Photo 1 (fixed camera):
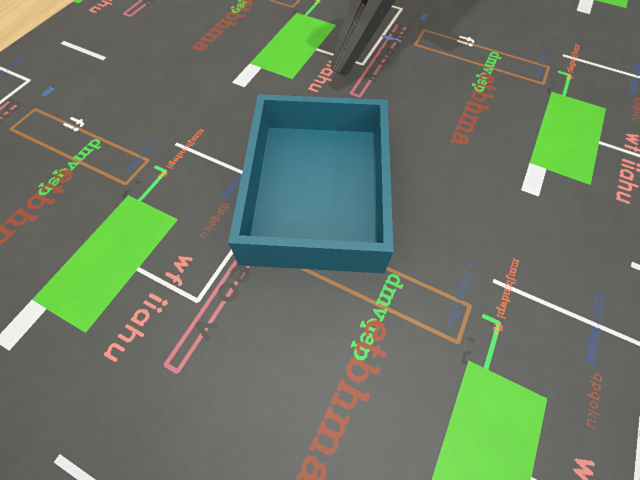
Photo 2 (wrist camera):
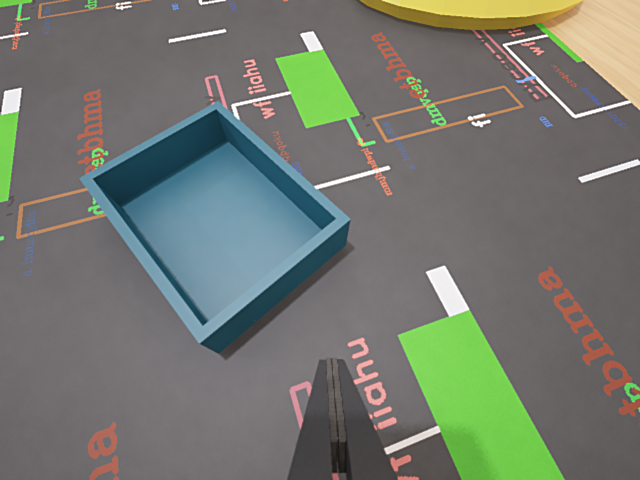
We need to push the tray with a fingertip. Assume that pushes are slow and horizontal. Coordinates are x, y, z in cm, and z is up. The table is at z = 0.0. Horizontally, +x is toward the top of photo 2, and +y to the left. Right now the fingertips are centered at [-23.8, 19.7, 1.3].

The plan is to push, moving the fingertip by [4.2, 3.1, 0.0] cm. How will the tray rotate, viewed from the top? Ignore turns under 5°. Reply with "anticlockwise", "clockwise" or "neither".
neither

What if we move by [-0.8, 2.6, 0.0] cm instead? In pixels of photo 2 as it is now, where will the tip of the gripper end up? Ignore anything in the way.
[254, 394]

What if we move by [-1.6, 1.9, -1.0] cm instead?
[276, 419]
